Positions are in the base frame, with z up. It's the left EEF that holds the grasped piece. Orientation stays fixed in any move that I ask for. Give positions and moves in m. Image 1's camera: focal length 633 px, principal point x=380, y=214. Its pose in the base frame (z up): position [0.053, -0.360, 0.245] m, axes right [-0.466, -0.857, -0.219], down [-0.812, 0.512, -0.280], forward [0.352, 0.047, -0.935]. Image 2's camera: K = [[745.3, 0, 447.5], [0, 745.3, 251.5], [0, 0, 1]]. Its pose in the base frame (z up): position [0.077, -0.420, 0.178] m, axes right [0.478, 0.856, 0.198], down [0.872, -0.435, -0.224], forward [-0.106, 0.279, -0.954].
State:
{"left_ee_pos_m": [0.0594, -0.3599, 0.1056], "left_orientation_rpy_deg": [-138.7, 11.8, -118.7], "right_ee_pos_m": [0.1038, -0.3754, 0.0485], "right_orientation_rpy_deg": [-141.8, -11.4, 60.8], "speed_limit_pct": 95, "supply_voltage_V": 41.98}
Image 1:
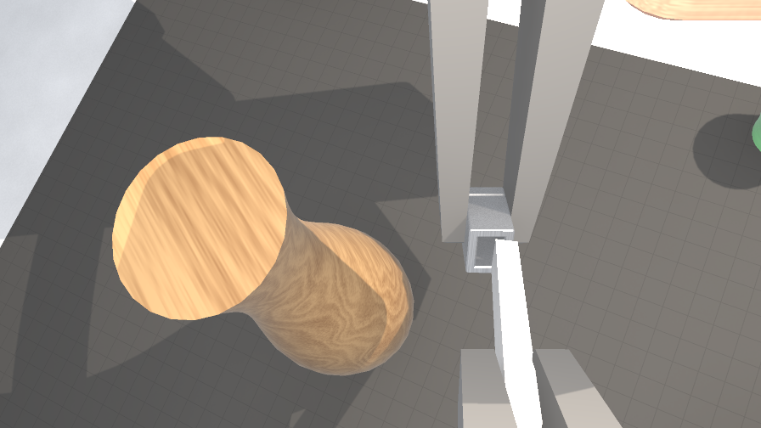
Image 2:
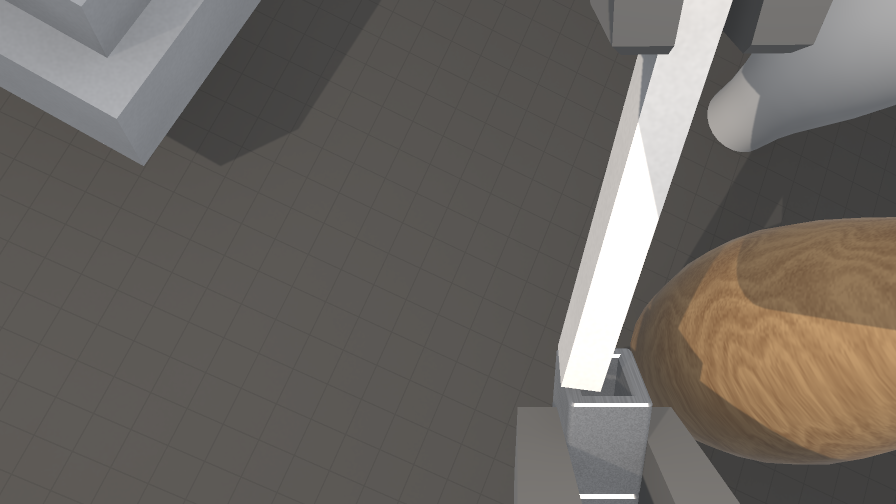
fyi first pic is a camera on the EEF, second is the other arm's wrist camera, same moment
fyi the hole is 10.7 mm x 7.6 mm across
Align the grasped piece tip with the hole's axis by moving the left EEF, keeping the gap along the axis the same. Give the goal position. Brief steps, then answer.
Now at [0.0594, -0.3599, 0.1056]
Move by [0.0018, 0.0035, 0.0006]
x: 0.0594 + 0.0018 = 0.0612
y: -0.3599 + 0.0035 = -0.3564
z: 0.1056 + 0.0006 = 0.1062
Answer: [0.0612, -0.3564, 0.1062]
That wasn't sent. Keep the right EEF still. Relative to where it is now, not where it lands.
[0.0000, 0.0000, 0.0000]
